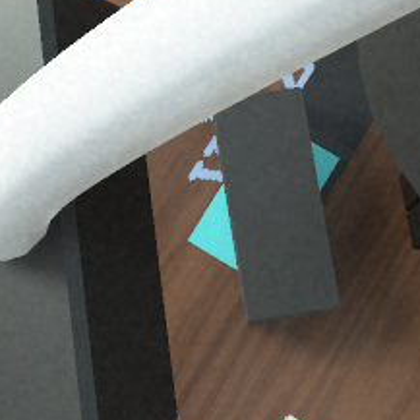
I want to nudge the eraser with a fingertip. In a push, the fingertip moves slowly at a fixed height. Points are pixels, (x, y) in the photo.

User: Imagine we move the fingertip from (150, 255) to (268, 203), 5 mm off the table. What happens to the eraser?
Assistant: It slides along with almost no turn.

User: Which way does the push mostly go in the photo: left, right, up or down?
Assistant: right
